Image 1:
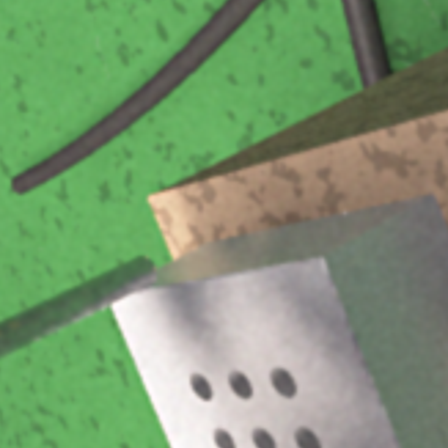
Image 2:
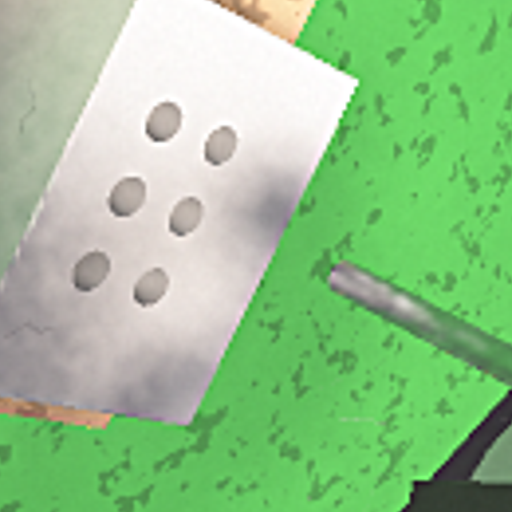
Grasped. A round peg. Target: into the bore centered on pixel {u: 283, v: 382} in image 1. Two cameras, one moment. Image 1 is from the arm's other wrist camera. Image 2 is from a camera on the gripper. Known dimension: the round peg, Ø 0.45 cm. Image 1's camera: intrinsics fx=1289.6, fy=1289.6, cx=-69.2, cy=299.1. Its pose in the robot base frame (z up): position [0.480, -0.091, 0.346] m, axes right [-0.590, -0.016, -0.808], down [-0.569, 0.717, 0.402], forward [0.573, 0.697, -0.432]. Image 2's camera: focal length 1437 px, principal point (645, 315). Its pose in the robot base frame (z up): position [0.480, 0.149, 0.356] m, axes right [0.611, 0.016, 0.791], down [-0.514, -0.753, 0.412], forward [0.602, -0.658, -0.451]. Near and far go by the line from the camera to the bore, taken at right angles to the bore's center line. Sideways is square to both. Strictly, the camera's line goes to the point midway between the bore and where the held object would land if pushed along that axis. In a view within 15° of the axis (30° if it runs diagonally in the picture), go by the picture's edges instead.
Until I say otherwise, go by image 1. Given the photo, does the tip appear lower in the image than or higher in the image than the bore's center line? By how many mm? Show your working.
Tip at (150, 268), bore at (283, 382)
Gap along the axis ≈ 6.4 mm
Pushed straight in, it lands at (182, 250)
Its miss has a component of 164.2 px toward the top of the picture
Scale that way ≈ 7.16 px/mm
Offset = 164.2 / 7.16 = 22.9 mm
Final answer: higher, 22.9 mm
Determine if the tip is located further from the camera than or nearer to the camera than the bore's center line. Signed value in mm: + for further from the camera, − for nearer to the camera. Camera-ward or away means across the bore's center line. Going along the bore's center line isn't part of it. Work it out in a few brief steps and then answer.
Image 1: tip at (150, 268), bore at (283, 382)
Image 2: tip at (336, 274), bore at (151, 287)
Let g be the gap along the axis, d the offset away from image 1's camera, and s the offset downward in image 1
s ≈ -22.9 mm
In image 1 it looks 6.4 mm out along the axis: 0.8 g + 0.6 d + 0.05 s = 6.4
In image 2 it looks -13.8 mm across the axis (down is positive): -0.89 d + 0.45 s = -13.8
Solving: g = 6.5 mm, d = 3.9 mm
Final answer: +3.9
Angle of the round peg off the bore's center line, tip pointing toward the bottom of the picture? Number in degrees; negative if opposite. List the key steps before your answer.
Tip at (150, 268)
20 mm back along its center line: (37, 322)
If it were straight, that would be at (41, 326)
The difference has a component of 5.4 px toward the top of the picture
At about 7.42 px/mm, that's 5.4 / 7.42 = 0.7 mm
Its tail end leans asin(0.7 / 20) = 2° that way, so its tip points toward the bottom of the picture
Final answer: +2
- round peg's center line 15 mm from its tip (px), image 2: (425, 320)
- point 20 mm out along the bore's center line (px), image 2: (267, 360)
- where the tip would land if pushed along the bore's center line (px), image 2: (302, 254)
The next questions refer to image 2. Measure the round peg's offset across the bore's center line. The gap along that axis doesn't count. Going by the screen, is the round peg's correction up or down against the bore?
The correction is down on the screen.
